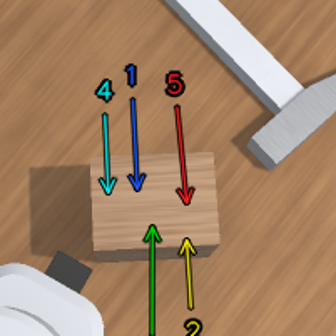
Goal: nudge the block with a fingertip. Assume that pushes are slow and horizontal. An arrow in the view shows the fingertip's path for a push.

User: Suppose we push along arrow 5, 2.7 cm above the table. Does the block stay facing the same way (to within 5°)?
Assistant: No.
